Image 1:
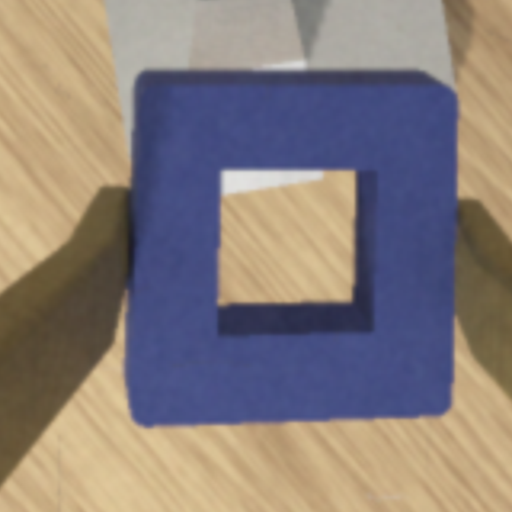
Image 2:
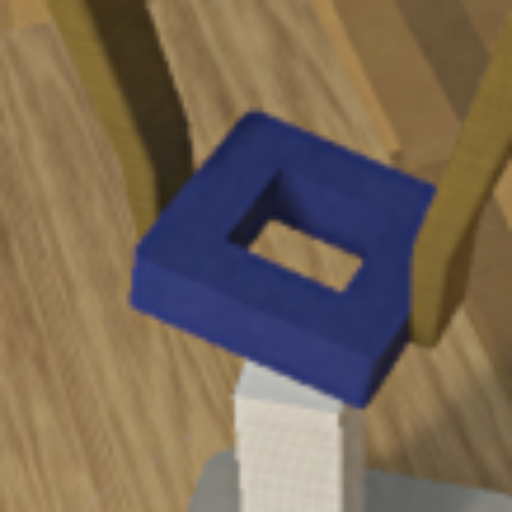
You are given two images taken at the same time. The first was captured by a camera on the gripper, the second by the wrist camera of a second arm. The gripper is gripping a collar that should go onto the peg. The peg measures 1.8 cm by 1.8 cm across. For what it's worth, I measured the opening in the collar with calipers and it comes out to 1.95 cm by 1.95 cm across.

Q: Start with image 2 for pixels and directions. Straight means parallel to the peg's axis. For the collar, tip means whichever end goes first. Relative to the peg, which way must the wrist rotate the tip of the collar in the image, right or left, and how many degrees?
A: Right, 9 degrees
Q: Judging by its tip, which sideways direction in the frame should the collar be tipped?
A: Right
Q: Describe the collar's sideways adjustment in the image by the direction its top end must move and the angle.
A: Left, 9°
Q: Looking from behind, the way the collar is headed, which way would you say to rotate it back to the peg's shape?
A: Counterclockwise.
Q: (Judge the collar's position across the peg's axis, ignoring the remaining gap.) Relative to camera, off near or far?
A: Near
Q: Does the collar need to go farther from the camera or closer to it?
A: Farther from the camera, by 6 mm.
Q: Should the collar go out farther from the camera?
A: Yes
